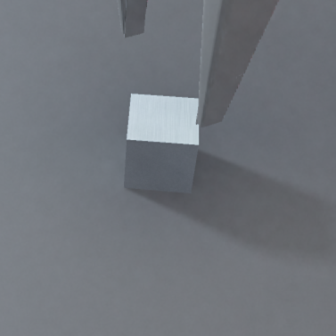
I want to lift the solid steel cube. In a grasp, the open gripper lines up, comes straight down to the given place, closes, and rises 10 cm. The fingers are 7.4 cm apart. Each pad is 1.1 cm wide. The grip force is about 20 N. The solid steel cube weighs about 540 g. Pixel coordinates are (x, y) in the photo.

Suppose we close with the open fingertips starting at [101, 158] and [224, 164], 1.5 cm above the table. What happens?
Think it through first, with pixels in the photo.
Way in: clear.
The fingers overlap it by 2.6 cm from their tips.
Width at the pads: 4.0 cm
Once gripped, the pads press on it head-on.
Weight: about 540 g
Center of mass: [160, 143], 1.0 cm horizontally from the middle of where it's gripped
The pads can hold that.
Answer: It's held firmly, and lifts cleanly.
